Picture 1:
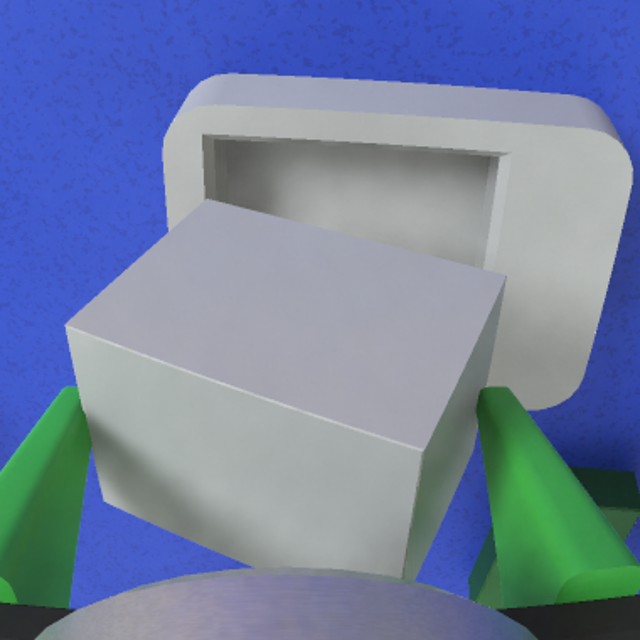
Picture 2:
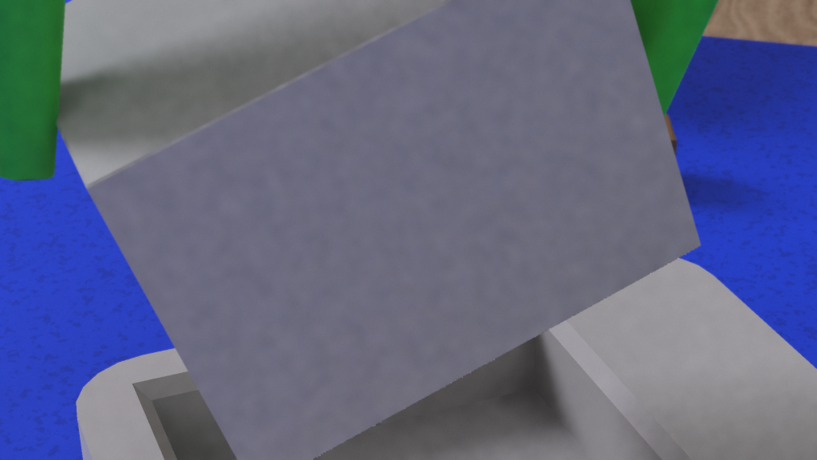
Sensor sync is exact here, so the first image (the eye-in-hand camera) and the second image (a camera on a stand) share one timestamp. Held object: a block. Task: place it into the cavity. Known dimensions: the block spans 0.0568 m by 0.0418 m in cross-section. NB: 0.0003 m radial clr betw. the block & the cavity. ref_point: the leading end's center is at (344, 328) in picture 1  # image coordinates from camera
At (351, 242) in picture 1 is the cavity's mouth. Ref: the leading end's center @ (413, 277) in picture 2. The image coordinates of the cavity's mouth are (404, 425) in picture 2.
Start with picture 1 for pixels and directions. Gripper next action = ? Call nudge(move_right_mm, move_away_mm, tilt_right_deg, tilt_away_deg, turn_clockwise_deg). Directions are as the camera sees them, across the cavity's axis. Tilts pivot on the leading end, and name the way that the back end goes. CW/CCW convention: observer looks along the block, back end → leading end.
nudge(-0.5, -3.7, 19, -2, 0)
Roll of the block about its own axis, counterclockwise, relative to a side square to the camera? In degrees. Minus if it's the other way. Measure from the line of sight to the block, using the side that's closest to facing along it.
24.5
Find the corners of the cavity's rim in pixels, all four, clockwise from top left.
(211, 143), (500, 161), (474, 331), (219, 313)
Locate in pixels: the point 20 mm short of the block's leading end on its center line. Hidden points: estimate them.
(297, 394)
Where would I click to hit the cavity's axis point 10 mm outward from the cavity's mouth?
(348, 269)
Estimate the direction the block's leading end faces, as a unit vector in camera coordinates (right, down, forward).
[0.44, -0.47, 0.76]
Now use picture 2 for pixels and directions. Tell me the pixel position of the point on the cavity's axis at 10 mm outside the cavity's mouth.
(402, 360)
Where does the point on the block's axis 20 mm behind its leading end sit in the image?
(358, 147)
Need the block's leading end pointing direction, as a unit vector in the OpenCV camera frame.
[0.32, 0.76, 0.57]
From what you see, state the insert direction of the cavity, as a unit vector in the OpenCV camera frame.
[0.02, 0.88, 0.48]
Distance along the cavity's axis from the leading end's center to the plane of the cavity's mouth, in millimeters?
24.2 mm
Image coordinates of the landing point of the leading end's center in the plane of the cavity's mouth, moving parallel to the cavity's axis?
(416, 440)
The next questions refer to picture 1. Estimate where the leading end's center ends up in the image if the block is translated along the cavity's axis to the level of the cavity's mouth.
(351, 257)
